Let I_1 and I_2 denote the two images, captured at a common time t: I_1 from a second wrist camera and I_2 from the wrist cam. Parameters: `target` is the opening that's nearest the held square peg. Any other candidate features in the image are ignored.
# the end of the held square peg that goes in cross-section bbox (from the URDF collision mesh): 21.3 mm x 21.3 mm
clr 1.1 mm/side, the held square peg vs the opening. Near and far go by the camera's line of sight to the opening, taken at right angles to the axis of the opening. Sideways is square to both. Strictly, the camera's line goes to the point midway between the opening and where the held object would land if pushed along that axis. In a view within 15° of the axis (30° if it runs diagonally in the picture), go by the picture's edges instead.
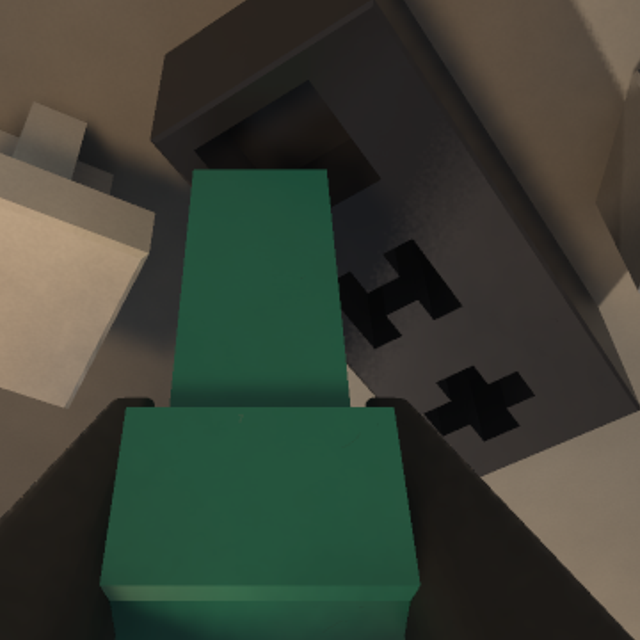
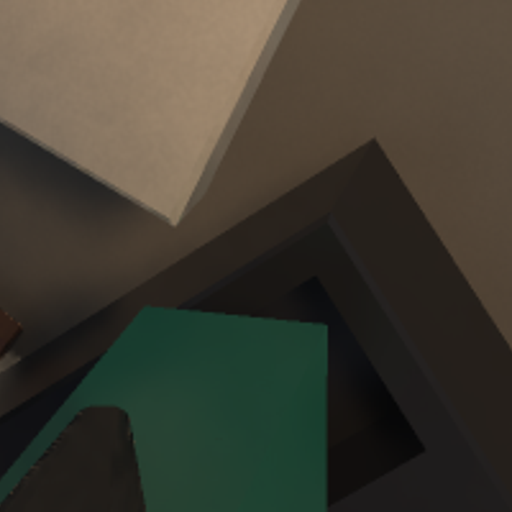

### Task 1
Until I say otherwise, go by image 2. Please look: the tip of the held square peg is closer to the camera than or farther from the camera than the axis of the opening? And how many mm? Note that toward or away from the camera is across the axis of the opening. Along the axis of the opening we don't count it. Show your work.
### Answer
Image 2: tip at [233, 410], opening at [290, 409]
Image 1: tip at [260, 223], opening at [288, 165]
Let g be the gap along the axis, d the offset away from image 2's camera, and s the offset to the right in image 2
s ≈ -5.7 mm
In image 2 it looks 3.1 mm out along the axis: 0.46 g + 0.89 d + 0.03 s = 3.1
In image 1 it looks -5.2 mm across the axis (right is positive): 0.87 d + 0.49 s = -5.2
Solving: g = 12.5 mm, d = -2.8 mm
Final answer: 2.8 mm closer

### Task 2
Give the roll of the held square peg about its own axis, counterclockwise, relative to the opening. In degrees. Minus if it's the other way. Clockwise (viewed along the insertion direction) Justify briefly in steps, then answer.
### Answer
Across its tip, its midline runs from [143, 399] to [326, 421]
Matched to the opening, that would run from [159, 454] to [310, 364]
So it's rolled about 35° clockwise
Final answer: -35

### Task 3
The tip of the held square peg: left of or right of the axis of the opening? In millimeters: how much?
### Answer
5.7 mm left

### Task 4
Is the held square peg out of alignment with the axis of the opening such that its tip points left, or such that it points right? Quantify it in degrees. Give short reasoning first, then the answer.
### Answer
Tip at [233, 410]
10 mm back along its center line: [209, 453]
If it were straight, that would be at [209, 453]
The difference has a component of 0.0 px right
At about 9.7 px/mm, that's 0.0 / 9.7 = 0.0 mm
Its back end leans asin(0.0 / 10) = 0° that way
Final answer: 0 degrees

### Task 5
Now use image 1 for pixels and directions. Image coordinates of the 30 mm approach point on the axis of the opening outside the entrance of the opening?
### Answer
[293, 271]

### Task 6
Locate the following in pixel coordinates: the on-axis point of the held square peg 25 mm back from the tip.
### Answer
[260, 323]

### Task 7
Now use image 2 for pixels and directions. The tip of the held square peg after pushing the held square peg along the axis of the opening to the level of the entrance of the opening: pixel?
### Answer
[259, 364]

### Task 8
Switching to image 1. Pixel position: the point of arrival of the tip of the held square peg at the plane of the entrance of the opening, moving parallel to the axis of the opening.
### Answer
[260, 184]
